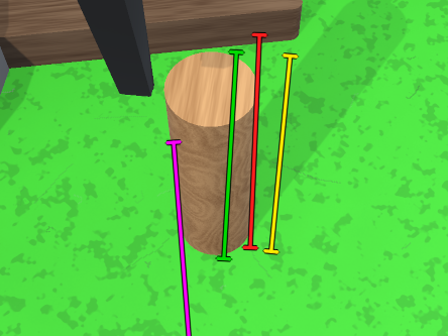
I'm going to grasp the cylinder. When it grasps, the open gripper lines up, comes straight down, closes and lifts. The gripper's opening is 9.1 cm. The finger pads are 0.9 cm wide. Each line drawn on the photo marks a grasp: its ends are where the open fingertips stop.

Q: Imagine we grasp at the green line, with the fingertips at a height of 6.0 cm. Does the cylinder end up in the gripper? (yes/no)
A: yes
